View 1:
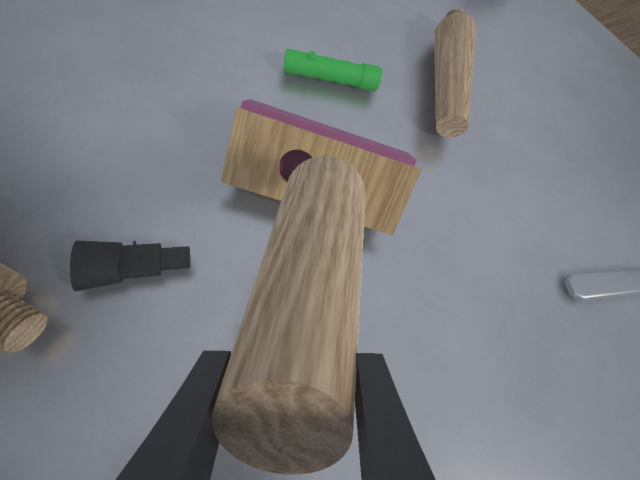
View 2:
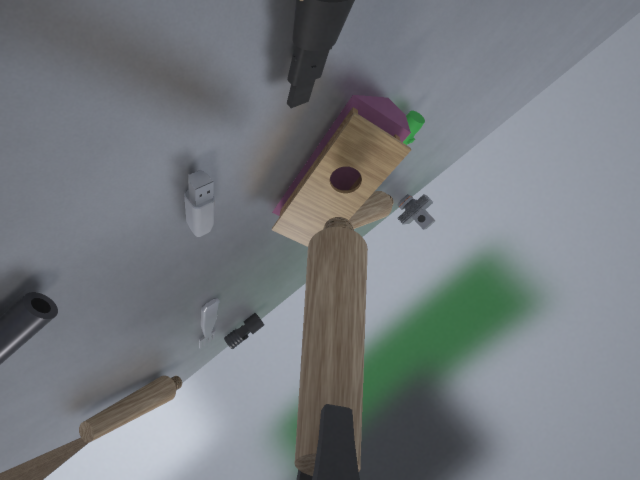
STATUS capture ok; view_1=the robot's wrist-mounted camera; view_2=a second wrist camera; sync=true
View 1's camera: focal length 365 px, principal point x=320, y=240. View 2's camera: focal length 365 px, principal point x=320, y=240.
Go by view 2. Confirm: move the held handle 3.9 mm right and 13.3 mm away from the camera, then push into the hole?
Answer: Not yet. That move goes the wrong way. Swing the held handle's back end 4 deg away from the camera, pivoting on its leading end. Shift the held handle 3.9 mm right and 13.3 mm towards the camera. Then slide it straight in.
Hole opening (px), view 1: x=297, y=168
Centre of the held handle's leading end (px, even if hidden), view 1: x=327, y=181
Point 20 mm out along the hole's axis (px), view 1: x=294, y=179
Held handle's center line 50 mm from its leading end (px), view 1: x=318, y=234
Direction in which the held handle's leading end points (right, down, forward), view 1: [0.07, -0.44, 0.90]
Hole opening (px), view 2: x=345, y=180
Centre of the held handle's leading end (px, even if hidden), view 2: x=338, y=228
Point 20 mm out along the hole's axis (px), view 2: x=346, y=203
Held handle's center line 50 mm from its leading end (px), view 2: x=335, y=302
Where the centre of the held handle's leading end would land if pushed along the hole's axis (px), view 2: x=338, y=200
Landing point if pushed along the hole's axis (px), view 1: x=327, y=168
